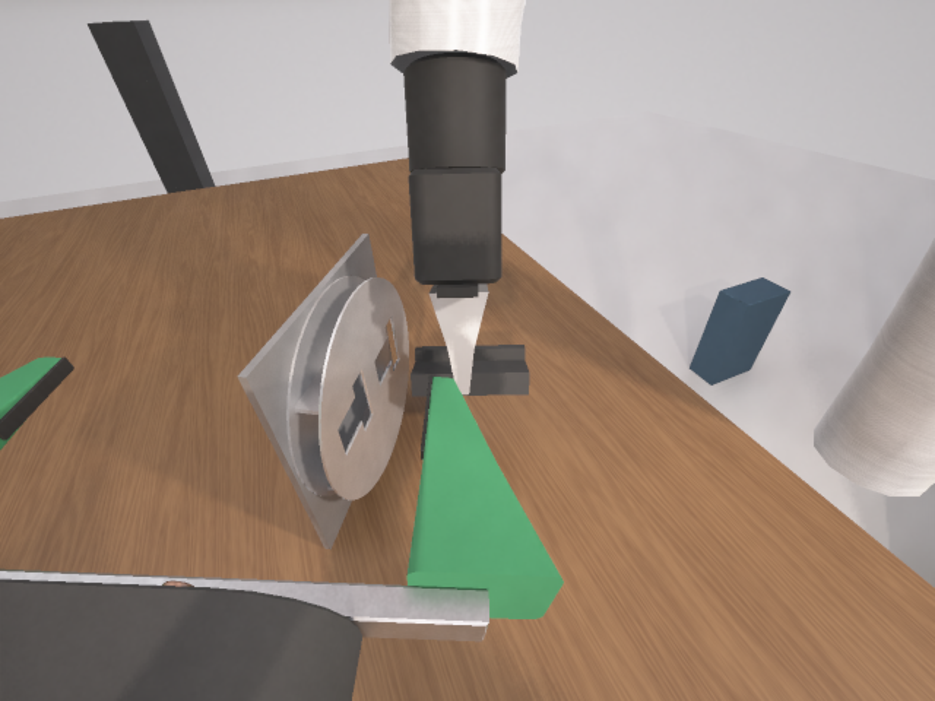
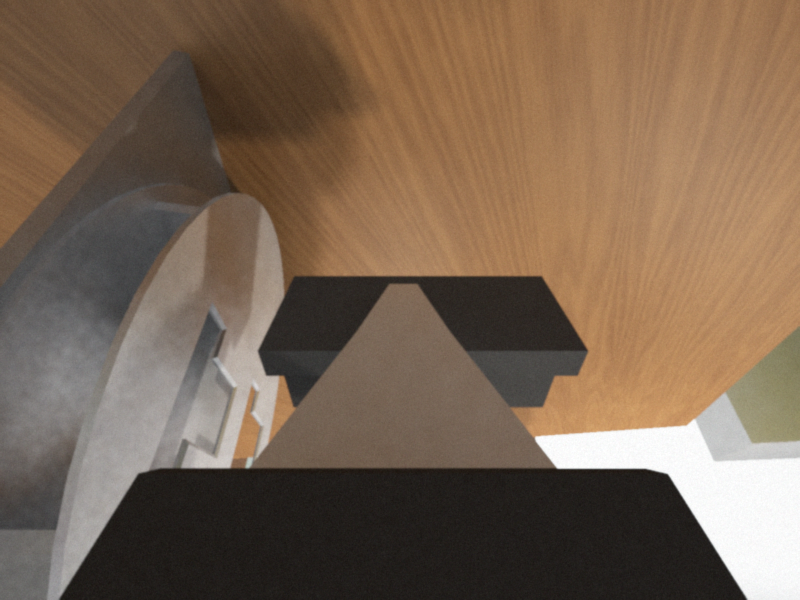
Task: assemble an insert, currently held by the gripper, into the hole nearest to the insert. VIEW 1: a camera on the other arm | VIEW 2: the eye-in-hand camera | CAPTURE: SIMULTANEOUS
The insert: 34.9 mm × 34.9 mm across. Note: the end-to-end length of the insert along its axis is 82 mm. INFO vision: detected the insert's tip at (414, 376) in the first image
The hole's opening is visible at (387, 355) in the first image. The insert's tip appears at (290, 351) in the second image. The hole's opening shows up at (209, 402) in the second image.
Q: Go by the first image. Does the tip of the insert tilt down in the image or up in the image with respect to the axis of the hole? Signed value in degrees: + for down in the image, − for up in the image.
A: +6.7
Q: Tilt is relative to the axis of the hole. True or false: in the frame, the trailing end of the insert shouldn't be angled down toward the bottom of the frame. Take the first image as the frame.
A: False
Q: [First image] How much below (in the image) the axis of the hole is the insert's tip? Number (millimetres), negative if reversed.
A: +13.5
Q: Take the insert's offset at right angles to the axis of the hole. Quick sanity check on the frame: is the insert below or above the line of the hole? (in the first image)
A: Below
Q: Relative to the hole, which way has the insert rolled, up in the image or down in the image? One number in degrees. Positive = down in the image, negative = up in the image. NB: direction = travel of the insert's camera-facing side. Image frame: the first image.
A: -21.1
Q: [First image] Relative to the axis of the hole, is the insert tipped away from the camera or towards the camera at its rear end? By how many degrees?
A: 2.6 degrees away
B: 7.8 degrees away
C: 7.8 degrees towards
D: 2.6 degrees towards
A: B
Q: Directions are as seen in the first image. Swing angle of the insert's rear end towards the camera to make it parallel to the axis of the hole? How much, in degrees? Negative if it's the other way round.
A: +7.8
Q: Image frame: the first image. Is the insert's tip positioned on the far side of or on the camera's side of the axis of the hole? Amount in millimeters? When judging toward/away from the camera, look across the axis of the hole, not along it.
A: 11.3 mm to the far side
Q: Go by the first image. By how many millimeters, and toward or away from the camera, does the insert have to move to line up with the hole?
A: 11.3 mm toward the camera.
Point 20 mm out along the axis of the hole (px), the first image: (414, 357)
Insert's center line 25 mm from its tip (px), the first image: (448, 375)
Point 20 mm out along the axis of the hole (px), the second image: (283, 406)
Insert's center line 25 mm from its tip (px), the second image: (368, 351)
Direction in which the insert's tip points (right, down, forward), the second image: [-1.00, 0.00, 0.00]
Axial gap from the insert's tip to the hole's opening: 18.5 mm
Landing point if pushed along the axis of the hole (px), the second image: (228, 346)
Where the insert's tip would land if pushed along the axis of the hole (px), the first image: (390, 373)
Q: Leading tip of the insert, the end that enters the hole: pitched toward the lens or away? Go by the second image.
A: Away
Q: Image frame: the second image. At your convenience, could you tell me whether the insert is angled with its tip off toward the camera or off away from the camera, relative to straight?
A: Away
